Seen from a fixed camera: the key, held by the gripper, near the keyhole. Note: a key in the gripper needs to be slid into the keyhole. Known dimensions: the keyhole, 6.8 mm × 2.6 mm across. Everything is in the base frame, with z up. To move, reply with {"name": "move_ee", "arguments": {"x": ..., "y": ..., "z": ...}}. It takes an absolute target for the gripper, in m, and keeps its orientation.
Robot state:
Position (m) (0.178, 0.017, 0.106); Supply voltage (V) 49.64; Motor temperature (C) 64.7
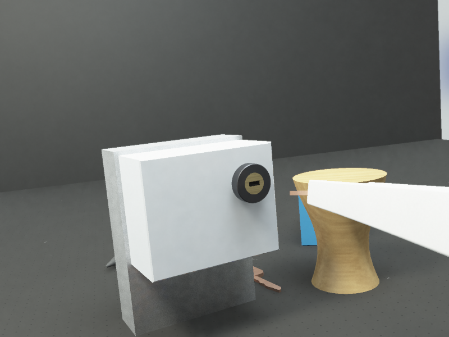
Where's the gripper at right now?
(0.178, 0.017, 0.106)
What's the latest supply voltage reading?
49.64 V
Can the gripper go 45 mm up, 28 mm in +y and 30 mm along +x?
{"name": "move_ee", "arguments": {"x": 0.208, "y": 0.045, "z": 0.151}}
